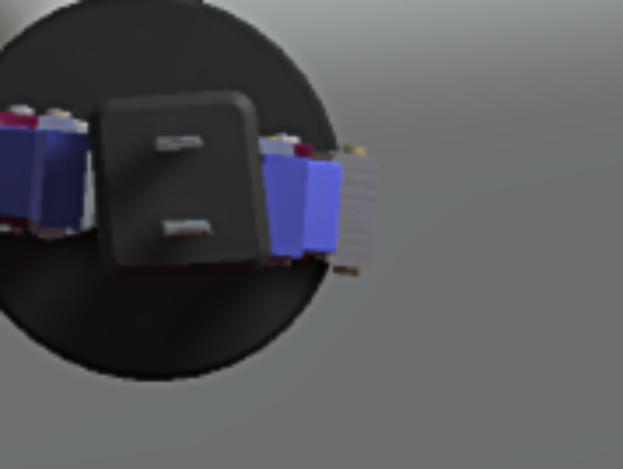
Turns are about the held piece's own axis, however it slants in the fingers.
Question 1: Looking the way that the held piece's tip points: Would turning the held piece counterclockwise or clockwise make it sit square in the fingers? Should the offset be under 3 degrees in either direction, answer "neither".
counterclockwise
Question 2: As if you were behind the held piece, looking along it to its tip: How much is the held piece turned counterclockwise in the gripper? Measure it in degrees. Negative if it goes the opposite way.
-10
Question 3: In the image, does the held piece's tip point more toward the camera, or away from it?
toward
